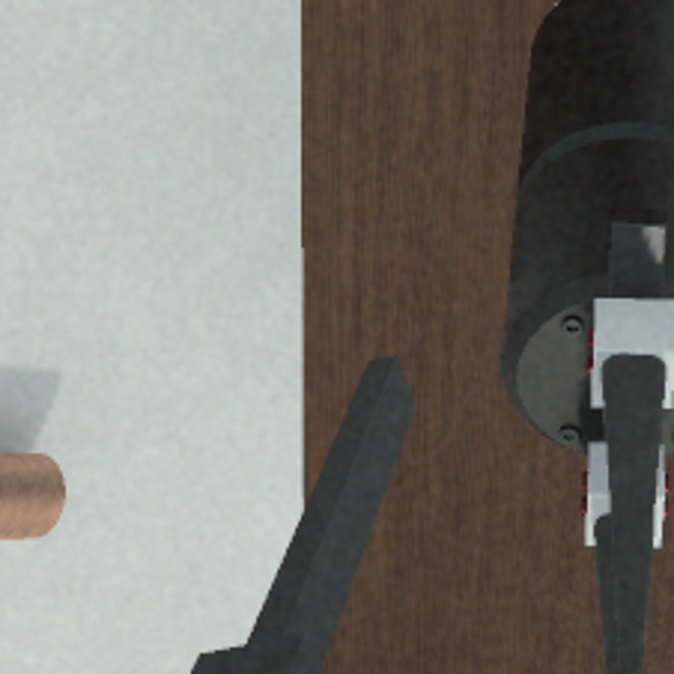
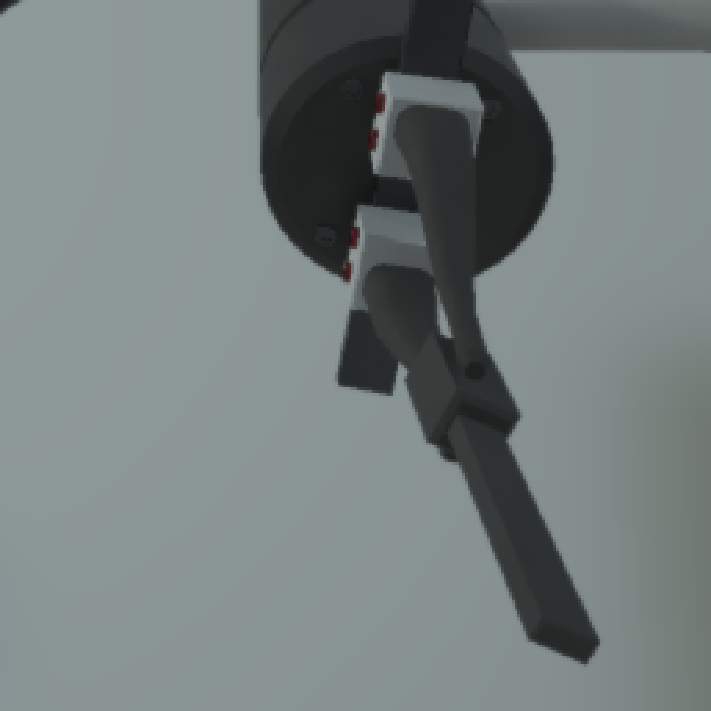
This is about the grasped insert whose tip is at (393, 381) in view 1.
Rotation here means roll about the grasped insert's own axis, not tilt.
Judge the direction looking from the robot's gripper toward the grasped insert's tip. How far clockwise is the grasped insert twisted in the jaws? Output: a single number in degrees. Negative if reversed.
-16

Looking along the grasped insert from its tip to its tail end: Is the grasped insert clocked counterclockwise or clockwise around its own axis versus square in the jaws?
clockwise

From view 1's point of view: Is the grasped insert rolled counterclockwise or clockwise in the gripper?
counterclockwise

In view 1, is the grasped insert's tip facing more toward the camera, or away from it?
away

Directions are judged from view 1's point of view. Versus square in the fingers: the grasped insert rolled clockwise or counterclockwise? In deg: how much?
16 degrees counterclockwise
